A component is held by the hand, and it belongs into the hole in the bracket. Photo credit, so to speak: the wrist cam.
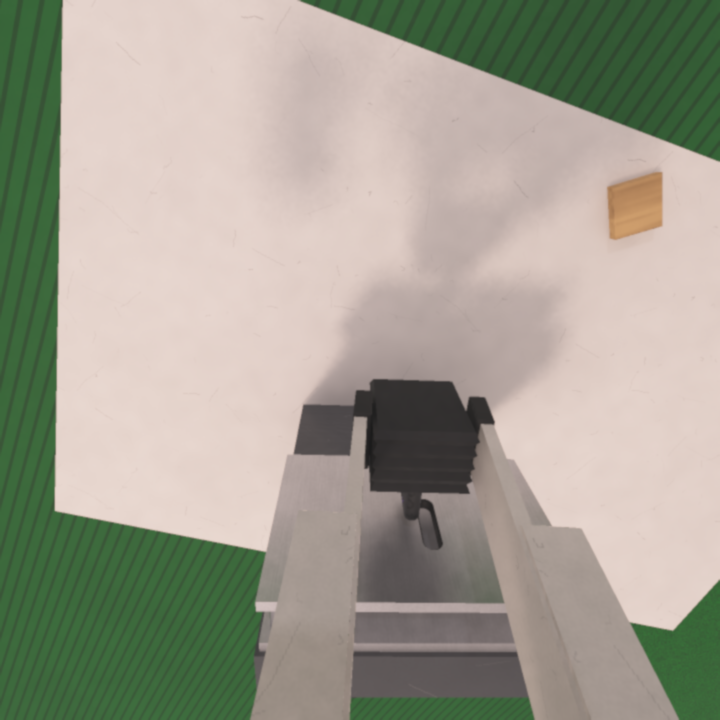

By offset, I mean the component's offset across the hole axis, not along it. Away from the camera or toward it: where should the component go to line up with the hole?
Toward it
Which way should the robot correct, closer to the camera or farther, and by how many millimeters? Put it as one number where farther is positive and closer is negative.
-3.5 mm
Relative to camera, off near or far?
Far
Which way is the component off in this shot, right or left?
It's off to the left.
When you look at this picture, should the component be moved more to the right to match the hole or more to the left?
right
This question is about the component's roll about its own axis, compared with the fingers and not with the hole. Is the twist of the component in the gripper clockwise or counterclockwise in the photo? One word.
counterclockwise
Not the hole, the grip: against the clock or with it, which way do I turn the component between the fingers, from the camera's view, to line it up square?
with
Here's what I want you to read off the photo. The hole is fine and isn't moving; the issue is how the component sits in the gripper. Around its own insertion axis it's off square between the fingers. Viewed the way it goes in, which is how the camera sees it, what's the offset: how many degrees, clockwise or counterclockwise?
3 degrees counterclockwise
